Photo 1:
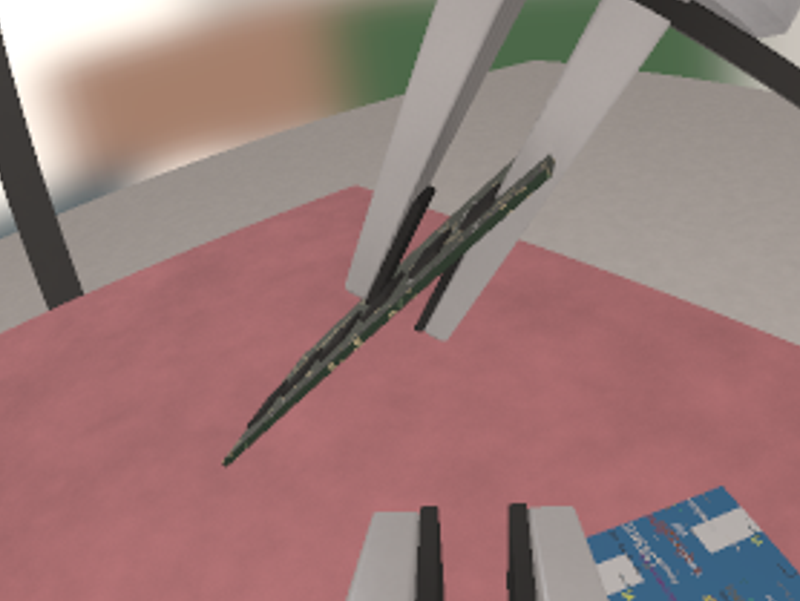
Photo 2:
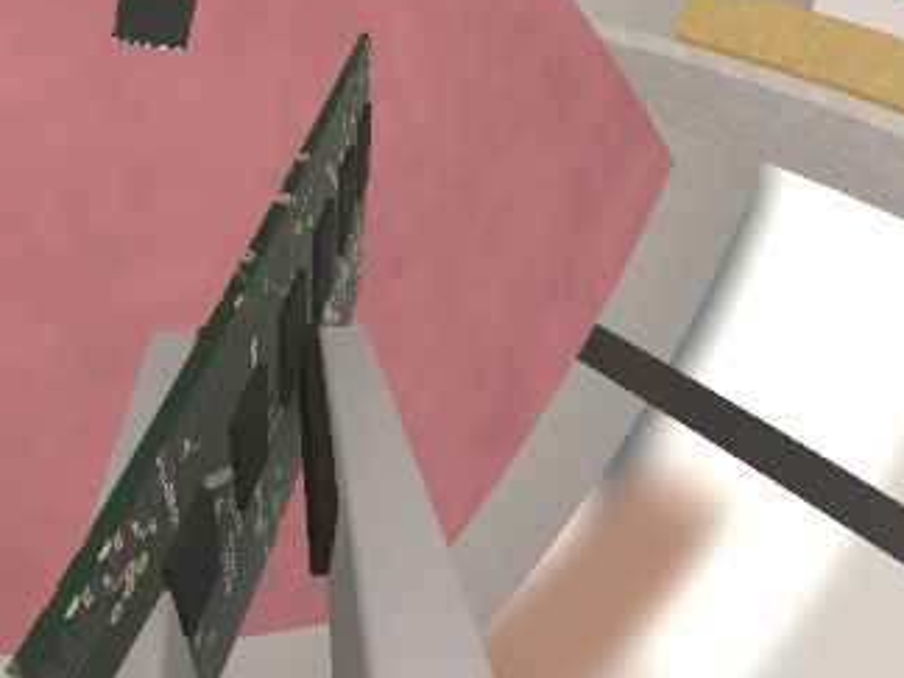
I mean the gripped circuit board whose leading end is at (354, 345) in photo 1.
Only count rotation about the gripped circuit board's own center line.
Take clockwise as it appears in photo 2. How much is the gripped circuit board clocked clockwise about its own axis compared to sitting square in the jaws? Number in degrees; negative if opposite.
+19
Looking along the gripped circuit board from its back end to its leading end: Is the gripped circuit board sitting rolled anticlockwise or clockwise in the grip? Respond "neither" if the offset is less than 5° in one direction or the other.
Anticlockwise
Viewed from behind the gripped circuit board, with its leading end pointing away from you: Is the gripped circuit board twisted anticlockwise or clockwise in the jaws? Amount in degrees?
19° anticlockwise
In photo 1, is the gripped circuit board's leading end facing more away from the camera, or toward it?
Toward
